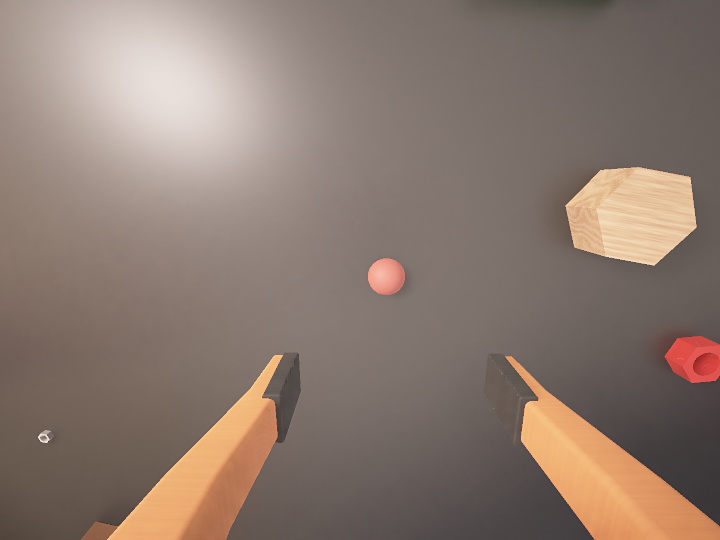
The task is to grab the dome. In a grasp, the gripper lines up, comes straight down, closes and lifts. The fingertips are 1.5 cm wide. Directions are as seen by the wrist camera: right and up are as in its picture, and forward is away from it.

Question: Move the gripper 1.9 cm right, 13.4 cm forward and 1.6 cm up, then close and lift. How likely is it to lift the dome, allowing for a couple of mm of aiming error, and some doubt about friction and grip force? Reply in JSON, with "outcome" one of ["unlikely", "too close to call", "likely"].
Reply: {"outcome": "unlikely"}
